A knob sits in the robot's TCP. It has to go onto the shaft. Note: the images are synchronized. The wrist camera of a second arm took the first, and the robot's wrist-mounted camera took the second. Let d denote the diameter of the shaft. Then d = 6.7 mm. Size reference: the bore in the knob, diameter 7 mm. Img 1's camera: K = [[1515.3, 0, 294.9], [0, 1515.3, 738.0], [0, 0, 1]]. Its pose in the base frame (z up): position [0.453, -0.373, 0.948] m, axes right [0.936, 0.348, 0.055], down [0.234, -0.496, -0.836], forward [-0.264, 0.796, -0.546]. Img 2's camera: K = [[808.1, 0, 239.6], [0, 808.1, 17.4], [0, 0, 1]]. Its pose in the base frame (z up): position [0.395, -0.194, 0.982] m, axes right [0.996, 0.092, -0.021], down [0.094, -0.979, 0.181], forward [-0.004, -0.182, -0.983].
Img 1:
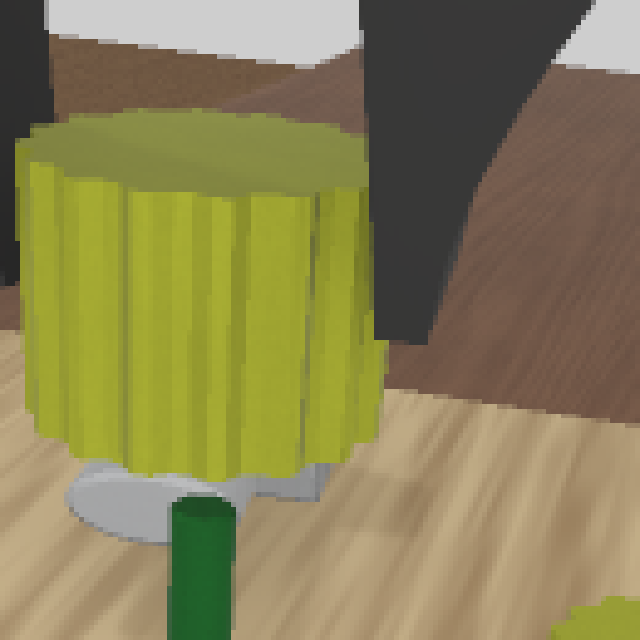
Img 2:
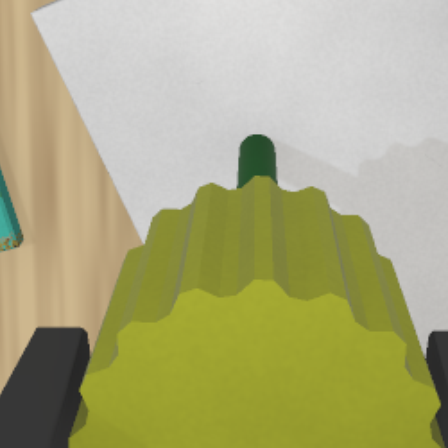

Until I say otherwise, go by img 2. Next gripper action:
It's lined up and straight, so slide it straight on.
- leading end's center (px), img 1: (205, 410)
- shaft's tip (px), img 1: (203, 505)
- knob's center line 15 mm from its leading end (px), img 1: (209, 250)
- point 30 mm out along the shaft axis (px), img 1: (210, 192)
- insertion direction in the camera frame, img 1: [-0.06, 0.84, 0.55]
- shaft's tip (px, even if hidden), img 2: (257, 270)
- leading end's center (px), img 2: (257, 311)
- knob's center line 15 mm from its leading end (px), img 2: (257, 392)
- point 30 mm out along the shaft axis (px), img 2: (257, 427)
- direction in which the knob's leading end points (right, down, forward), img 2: [0.02, -0.18, 0.98]
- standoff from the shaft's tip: 10 mm
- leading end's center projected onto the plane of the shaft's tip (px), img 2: (257, 270)
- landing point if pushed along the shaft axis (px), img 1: (203, 505)
